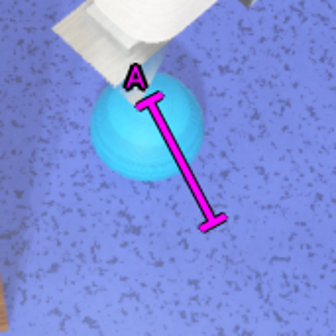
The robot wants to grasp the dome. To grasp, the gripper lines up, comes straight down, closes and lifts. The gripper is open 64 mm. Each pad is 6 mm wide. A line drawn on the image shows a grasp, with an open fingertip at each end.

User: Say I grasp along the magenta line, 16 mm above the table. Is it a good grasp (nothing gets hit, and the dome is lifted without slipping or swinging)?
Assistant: No.
